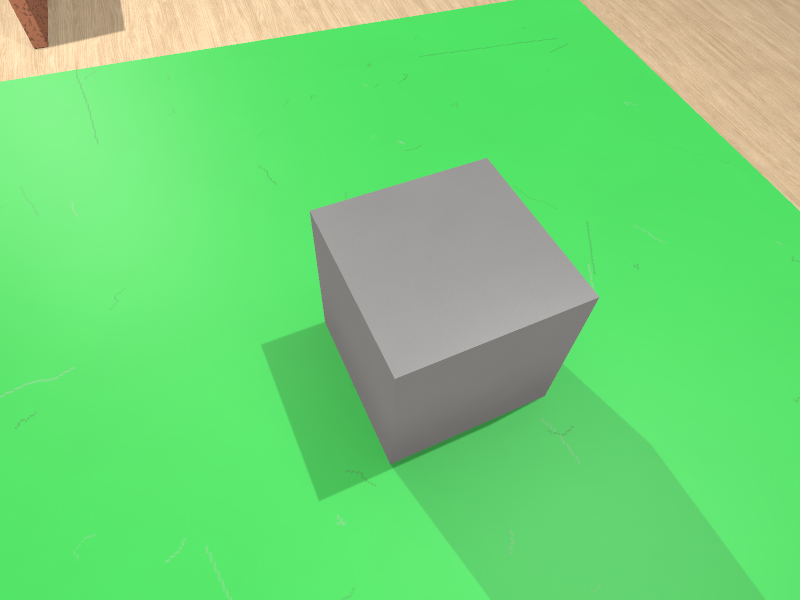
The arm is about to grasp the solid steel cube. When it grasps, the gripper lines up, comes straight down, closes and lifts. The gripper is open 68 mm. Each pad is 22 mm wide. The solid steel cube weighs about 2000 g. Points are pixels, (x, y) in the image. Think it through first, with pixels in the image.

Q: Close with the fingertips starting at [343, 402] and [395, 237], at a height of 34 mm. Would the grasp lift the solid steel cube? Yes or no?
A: Way in: a finger hits the solid steel cube at [429, 182].
Answer: No
